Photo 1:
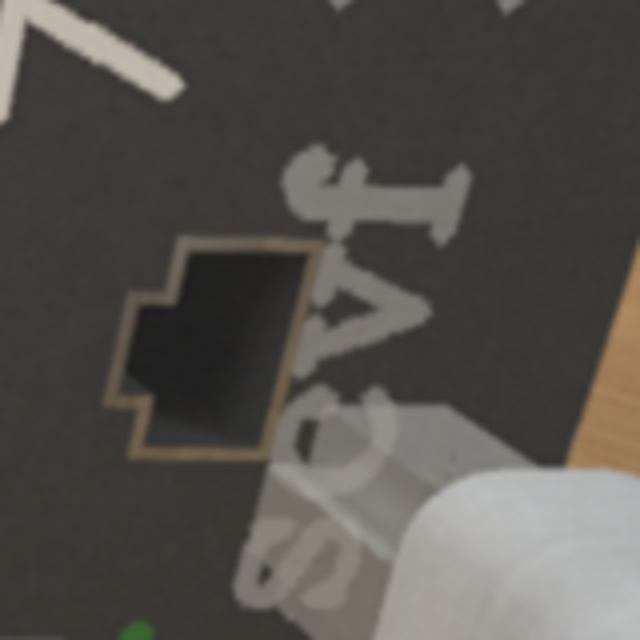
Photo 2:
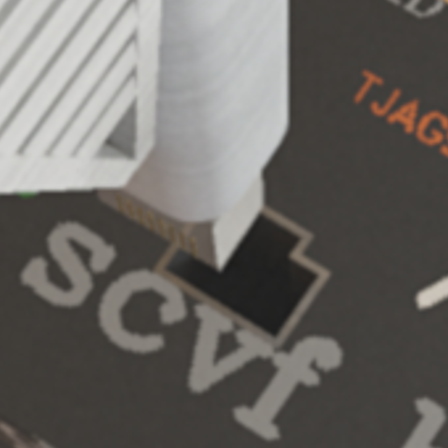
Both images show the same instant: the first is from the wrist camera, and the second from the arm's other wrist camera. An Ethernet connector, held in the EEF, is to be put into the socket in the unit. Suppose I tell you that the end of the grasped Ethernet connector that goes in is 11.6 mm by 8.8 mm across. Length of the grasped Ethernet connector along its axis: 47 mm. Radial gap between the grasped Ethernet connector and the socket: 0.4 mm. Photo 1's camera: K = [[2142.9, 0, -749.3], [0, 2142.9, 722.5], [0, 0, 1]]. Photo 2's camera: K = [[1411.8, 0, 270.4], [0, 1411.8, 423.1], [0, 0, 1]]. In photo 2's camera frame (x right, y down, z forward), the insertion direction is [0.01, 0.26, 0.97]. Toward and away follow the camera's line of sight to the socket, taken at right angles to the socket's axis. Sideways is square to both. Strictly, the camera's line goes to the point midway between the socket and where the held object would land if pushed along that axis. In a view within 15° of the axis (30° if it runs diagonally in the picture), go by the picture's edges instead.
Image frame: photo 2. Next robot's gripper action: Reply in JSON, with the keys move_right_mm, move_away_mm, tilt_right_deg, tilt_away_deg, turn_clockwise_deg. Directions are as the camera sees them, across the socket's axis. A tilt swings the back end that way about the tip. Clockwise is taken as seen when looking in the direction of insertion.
{"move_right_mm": 4.3, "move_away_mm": -1.0, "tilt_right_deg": 0, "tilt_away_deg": 0, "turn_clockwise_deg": 1}

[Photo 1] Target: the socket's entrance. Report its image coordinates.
[224, 351]

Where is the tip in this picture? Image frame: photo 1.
[355, 504]

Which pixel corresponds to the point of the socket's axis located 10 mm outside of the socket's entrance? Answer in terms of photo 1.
[298, 407]

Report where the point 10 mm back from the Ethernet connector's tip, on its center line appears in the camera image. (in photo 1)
[448, 579]

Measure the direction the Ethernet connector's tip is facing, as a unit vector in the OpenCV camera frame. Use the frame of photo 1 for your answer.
[-0.02, -0.47, 0.88]

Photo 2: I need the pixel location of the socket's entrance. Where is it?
[241, 272]

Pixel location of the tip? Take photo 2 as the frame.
[181, 203]

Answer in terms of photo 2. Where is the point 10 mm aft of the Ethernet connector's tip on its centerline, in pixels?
[171, 149]

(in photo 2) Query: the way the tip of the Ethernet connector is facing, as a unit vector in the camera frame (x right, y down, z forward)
[0.01, 0.26, 0.97]

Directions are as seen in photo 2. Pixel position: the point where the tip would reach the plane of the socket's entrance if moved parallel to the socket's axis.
[193, 268]

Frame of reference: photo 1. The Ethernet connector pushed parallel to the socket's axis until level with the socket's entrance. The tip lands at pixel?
[243, 414]

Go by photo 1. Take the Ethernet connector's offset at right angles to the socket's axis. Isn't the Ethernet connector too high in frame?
No

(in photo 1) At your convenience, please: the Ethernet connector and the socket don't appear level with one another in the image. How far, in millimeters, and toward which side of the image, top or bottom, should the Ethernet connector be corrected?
Toward the top, 2.1 mm
